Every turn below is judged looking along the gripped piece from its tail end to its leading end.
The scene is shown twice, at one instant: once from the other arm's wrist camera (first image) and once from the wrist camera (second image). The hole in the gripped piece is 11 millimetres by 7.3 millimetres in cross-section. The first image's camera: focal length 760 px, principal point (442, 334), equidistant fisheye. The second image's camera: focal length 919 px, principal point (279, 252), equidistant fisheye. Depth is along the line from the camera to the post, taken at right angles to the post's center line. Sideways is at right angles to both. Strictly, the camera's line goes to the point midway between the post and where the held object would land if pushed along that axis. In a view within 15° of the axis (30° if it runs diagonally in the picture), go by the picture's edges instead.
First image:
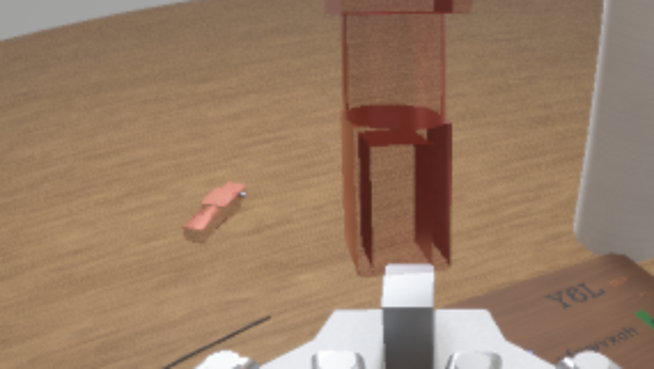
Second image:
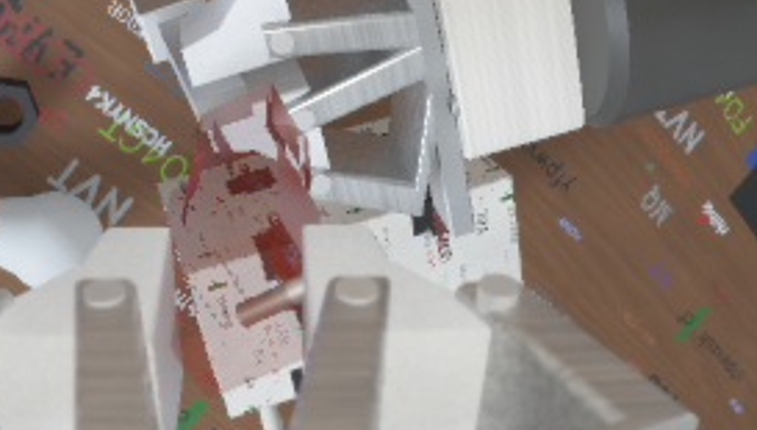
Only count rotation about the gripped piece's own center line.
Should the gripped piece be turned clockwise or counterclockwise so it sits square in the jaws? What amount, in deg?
clockwise, 28°

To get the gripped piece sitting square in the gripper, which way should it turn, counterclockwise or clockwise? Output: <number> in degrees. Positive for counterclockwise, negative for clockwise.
-28
